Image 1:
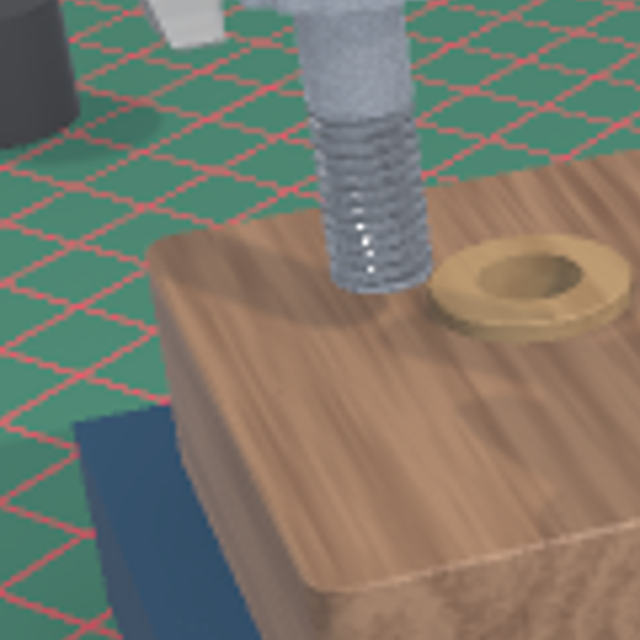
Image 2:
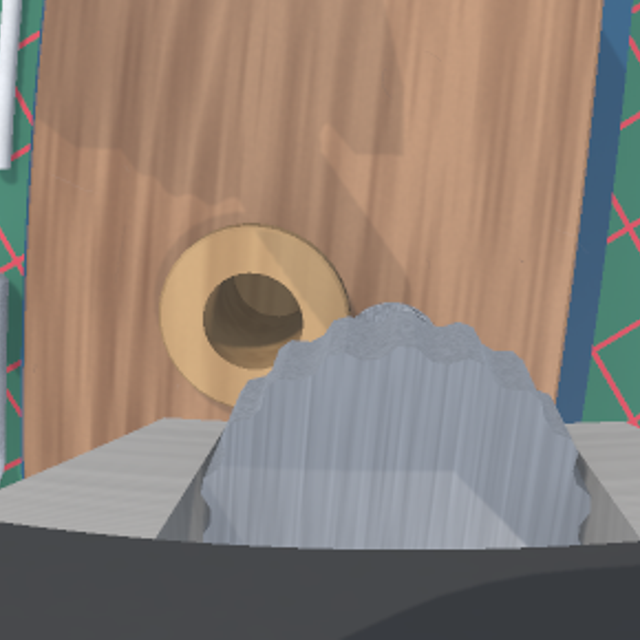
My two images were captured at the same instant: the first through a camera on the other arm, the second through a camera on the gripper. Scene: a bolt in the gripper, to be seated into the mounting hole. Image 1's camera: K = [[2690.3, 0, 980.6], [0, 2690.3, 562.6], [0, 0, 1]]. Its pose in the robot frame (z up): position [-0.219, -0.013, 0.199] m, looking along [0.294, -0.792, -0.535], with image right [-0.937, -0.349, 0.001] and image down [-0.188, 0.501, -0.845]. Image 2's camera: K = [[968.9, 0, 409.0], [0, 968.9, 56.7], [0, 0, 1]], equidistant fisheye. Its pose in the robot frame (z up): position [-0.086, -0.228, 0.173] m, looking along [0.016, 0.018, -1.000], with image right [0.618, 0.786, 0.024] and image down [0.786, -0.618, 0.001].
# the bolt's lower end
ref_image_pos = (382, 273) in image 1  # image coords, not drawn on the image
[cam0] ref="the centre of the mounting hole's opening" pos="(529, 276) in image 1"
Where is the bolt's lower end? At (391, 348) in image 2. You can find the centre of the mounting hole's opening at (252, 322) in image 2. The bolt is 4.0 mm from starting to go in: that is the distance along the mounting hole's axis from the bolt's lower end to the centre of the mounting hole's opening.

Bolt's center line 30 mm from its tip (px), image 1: (349, 22)
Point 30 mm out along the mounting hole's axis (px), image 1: (506, 33)
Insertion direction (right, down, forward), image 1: [0.00, 0.84, 0.53]
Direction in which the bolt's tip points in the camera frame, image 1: [0.00, 0.84, 0.53]
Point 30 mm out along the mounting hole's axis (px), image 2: (210, 407)
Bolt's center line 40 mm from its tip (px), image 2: (394, 495)
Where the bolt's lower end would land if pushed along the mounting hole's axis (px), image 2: (391, 338)
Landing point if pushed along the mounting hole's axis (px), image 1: (386, 304)

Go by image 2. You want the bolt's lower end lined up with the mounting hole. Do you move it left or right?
Left

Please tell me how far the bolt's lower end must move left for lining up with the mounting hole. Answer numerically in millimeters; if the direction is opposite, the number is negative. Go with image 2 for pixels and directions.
17

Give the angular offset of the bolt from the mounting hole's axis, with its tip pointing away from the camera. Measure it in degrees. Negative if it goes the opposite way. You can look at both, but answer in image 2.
0
